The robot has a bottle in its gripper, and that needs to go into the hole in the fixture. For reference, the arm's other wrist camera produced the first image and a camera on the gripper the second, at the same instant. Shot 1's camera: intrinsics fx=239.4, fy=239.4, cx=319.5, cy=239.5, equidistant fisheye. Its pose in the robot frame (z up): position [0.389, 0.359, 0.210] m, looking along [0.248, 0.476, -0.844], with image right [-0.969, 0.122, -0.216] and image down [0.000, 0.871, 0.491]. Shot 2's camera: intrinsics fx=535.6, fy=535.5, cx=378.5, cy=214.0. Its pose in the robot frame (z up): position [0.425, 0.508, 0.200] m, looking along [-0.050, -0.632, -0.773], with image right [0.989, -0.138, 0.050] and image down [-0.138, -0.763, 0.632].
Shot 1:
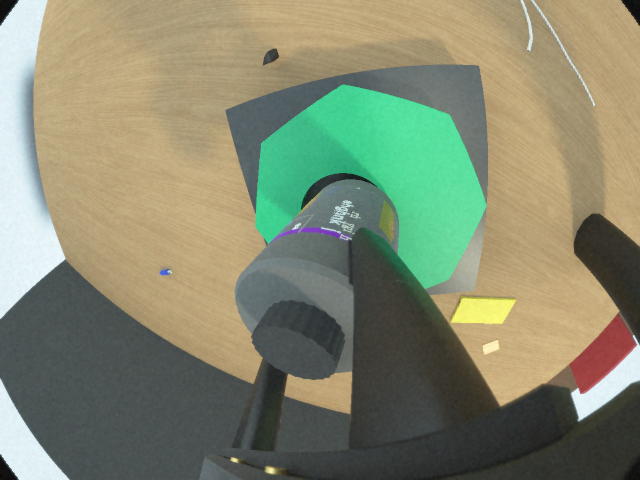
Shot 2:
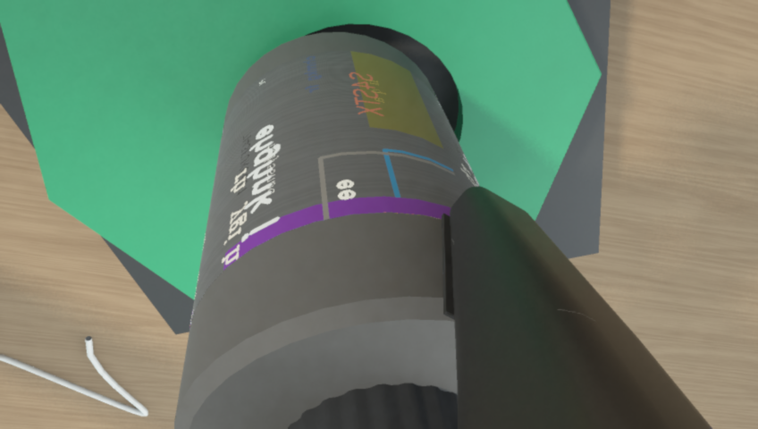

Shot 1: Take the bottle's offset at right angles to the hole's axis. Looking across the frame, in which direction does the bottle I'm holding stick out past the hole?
To the right.

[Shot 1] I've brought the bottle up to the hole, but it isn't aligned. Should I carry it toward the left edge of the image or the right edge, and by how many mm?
The left edge, 6.8 mm

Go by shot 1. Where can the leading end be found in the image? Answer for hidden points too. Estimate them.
(353, 223)

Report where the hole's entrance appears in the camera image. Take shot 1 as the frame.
(344, 217)

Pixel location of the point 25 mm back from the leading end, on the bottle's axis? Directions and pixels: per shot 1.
(345, 240)

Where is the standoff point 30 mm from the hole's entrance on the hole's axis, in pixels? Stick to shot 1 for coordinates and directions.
(338, 238)

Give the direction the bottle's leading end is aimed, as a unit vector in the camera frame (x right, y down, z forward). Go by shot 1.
[0.30, -0.48, 0.82]

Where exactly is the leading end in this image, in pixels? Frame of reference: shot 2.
(334, 134)

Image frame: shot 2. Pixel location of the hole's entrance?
(357, 129)

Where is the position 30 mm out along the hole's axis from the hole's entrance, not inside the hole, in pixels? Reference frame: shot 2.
(359, 188)

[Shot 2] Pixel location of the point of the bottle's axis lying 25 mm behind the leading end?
(342, 184)

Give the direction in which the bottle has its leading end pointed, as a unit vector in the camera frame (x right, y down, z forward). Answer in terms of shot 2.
[-0.14, -0.63, 0.77]

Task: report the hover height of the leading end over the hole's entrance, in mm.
4.7

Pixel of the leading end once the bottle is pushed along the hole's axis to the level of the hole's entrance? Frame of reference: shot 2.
(335, 126)

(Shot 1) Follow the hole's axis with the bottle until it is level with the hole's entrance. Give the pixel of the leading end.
(354, 220)

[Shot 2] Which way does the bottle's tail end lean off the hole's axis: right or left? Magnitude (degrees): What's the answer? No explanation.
5.2° right

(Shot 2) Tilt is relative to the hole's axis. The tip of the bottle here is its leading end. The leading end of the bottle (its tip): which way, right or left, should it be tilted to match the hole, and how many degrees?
Right, 5.2°
